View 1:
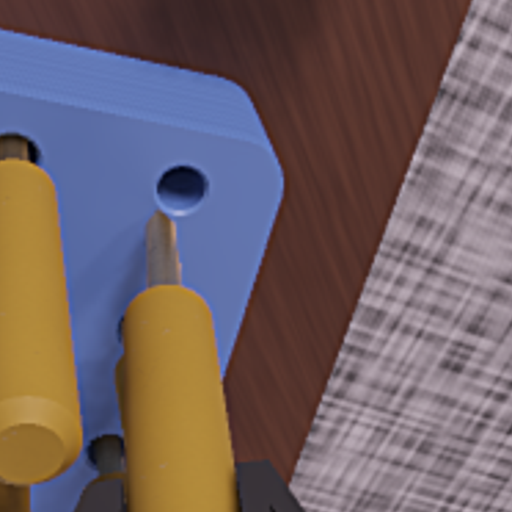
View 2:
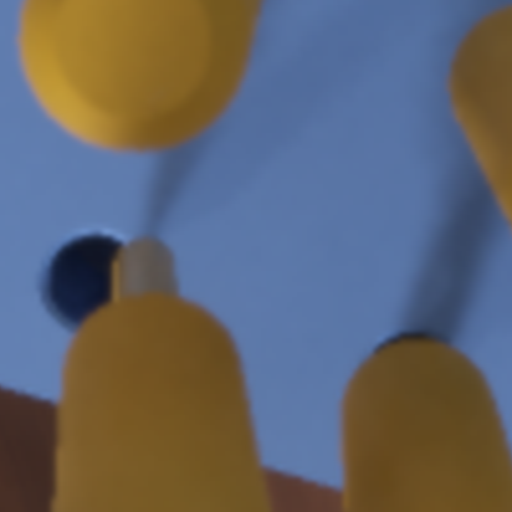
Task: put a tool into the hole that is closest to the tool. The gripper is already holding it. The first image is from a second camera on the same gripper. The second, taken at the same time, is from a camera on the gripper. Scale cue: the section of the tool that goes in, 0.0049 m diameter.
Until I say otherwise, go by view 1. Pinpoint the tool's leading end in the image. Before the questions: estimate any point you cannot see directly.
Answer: (158,210)
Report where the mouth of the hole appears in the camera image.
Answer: (181,190)
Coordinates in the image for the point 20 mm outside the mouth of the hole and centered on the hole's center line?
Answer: (199,253)
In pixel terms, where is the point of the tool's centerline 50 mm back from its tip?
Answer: (172,373)
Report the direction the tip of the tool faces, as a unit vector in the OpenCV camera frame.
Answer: [-0.12, -0.50, 0.85]
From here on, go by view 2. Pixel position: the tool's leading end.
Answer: (143,244)
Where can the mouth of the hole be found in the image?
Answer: (94,282)
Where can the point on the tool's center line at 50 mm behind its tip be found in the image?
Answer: (156,439)
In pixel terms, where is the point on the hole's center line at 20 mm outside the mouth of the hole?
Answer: (72,331)
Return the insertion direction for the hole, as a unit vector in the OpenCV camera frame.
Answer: [-0.03, -0.18, 0.98]
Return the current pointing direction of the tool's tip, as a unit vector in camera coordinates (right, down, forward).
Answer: [-0.11, -0.26, 0.96]
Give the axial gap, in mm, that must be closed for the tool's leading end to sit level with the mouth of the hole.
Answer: 0.2 mm
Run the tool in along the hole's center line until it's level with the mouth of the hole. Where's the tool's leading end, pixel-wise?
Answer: (143,244)
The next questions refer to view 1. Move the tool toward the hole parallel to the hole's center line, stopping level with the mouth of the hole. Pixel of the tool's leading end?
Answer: (158,210)
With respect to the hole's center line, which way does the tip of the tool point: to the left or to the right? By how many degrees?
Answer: Right, 3.6°
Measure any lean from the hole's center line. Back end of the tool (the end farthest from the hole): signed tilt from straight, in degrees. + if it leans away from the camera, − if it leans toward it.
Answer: -5.1°
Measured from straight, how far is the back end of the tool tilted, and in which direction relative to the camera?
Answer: 5.1°, toward the camera
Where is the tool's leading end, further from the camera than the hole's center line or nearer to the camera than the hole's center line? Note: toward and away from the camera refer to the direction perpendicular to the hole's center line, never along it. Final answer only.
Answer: Further
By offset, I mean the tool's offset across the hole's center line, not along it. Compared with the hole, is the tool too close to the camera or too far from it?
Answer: Too far
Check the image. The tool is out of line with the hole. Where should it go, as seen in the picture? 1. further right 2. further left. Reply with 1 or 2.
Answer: 1
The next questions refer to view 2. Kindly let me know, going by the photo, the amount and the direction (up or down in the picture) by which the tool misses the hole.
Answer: Up, 3.1 mm
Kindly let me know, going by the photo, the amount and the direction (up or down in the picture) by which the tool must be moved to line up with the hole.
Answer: Down, 3.1 mm
